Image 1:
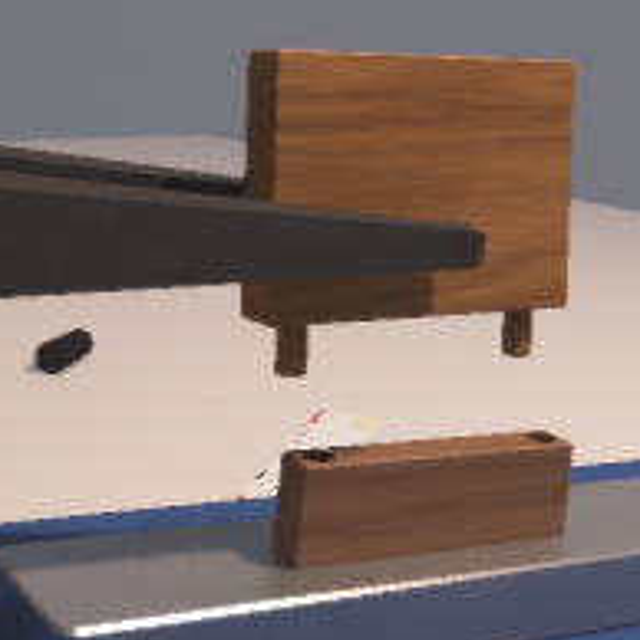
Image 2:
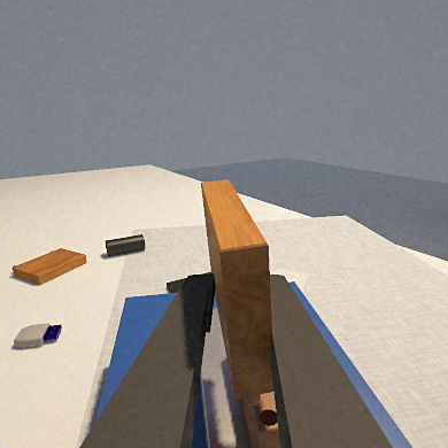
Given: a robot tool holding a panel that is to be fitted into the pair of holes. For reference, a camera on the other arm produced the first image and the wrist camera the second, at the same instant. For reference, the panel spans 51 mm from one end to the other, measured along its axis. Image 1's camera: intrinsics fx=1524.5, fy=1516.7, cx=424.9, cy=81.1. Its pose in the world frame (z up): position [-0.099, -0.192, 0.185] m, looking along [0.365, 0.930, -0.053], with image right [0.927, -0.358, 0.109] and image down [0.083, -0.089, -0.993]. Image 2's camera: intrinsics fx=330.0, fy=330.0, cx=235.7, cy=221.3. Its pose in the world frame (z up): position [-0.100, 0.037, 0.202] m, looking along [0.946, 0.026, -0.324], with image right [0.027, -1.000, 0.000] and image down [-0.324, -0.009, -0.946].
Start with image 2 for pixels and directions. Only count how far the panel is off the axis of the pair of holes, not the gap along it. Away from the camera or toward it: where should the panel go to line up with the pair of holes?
Away from it
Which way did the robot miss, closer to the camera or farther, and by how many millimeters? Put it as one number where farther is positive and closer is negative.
-4 mm
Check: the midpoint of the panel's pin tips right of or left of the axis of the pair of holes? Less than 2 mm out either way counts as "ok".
Left
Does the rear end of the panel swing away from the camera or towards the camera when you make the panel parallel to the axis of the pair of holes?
Away
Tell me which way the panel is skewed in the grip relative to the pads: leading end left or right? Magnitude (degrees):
Right, 4°
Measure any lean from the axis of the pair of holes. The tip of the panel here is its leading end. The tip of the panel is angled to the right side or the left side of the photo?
It is angled to the right side.
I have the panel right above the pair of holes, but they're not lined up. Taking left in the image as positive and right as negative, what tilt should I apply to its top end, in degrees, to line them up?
-4°
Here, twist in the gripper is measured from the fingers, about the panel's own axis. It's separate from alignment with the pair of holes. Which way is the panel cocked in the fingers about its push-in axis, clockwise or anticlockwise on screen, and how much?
anticlockwise, 10°
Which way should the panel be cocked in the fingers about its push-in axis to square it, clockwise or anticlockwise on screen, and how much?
clockwise, 10°
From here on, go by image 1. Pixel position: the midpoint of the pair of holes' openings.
(434, 446)
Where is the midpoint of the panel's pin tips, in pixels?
(408, 364)
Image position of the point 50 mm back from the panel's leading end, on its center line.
(418, 63)
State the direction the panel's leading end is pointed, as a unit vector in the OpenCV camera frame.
[-0.03, 1.00, 0.00]
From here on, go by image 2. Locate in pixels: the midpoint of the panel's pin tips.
(238, 345)
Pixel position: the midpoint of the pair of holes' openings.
(252, 365)
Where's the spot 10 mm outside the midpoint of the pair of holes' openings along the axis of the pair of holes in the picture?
(253, 343)
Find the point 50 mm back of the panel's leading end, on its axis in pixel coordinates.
(225, 209)
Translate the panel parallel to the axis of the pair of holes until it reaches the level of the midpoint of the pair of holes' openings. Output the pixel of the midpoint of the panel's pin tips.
(238, 373)
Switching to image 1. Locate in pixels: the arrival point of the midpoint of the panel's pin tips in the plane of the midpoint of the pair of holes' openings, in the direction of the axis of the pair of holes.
(400, 436)
